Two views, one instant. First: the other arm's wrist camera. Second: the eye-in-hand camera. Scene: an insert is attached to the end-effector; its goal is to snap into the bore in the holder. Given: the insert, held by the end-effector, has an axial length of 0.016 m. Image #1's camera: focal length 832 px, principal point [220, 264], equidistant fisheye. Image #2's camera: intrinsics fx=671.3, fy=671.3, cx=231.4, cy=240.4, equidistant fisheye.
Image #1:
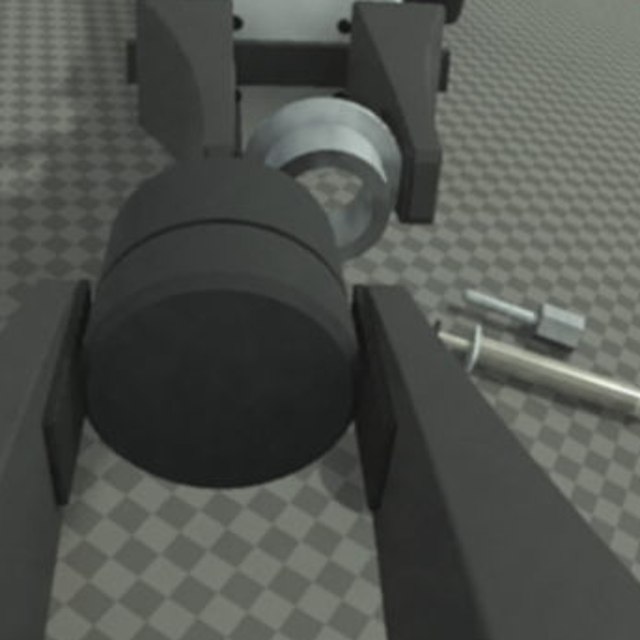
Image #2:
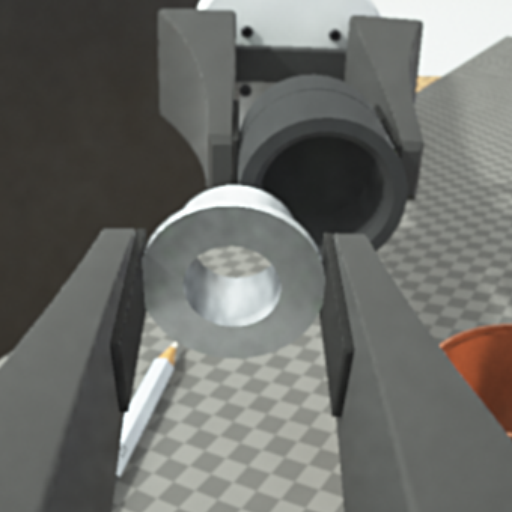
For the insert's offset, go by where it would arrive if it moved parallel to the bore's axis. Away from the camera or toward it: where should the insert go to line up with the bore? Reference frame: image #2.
Away from it
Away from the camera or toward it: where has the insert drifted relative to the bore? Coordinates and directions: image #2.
Toward it
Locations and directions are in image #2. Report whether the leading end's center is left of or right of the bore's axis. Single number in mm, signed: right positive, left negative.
-20
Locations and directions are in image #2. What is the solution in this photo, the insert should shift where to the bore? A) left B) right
B
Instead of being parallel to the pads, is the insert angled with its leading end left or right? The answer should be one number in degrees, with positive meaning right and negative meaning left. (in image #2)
2
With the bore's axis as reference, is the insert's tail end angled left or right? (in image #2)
Left
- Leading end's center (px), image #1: [326, 209]
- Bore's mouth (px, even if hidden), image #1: [222, 261]
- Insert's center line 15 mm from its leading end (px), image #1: [321, 176]
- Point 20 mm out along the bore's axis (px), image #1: [222, 206]
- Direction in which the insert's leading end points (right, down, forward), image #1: [-0.05, 0.51, -0.86]
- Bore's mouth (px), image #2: [323, 198]
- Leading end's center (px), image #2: [236, 241]
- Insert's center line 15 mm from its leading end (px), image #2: [232, 284]
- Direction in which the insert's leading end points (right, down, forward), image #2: [0.06, -0.52, 0.85]
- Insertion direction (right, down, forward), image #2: [0.01, -0.50, 0.87]
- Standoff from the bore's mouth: 20 mm
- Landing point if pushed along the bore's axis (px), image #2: [236, 197]
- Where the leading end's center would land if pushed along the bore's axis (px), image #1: [337, 265]
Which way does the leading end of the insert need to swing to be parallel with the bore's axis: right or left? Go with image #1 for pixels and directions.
Right
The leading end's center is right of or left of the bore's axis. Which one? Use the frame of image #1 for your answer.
Right
